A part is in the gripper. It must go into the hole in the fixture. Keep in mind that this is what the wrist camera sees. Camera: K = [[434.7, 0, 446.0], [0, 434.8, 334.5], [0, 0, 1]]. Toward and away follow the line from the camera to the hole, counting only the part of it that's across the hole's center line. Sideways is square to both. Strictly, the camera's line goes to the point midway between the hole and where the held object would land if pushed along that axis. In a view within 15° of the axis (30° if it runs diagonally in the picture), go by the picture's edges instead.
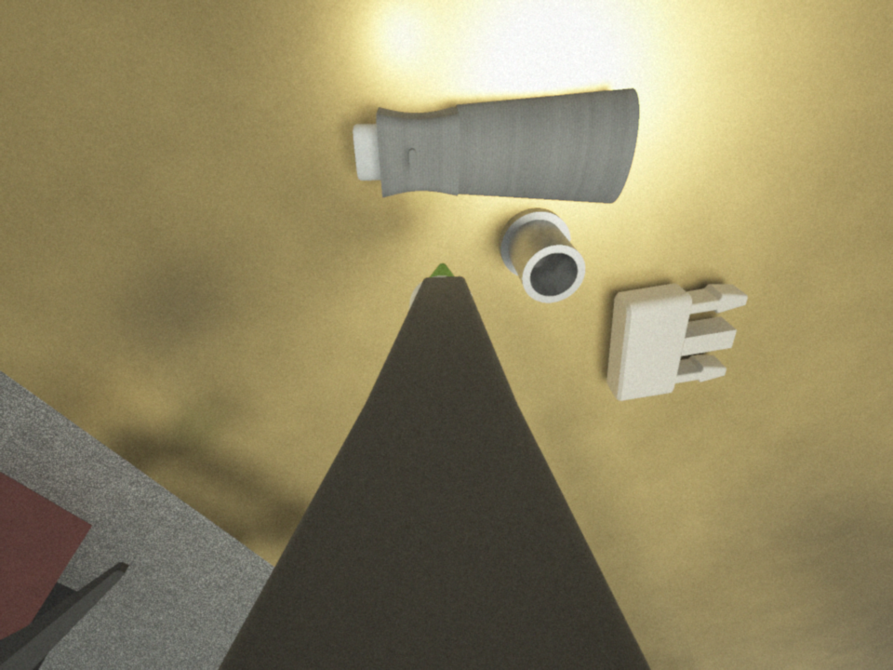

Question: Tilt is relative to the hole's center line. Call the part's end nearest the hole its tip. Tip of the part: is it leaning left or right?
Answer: Right.
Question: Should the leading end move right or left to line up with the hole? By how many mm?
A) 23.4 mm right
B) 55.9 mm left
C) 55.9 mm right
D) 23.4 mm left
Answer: A
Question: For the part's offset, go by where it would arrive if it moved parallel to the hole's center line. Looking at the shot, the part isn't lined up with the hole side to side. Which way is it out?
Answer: Left
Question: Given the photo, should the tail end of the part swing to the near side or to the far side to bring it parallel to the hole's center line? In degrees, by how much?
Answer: 3 degrees to the far side
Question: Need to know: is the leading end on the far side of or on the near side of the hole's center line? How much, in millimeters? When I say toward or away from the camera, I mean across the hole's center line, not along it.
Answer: 14.8 mm to the near side
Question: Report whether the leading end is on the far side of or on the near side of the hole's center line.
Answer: near side
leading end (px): (442, 267)
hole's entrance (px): (553, 275)
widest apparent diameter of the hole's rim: 51 px
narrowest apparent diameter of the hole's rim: 41 px
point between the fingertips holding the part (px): (446, 329)
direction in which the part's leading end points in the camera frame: [0.00, -0.55, 0.83]
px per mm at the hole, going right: 4.2
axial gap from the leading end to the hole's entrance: 1.6 mm
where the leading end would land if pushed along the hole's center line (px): (442, 264)
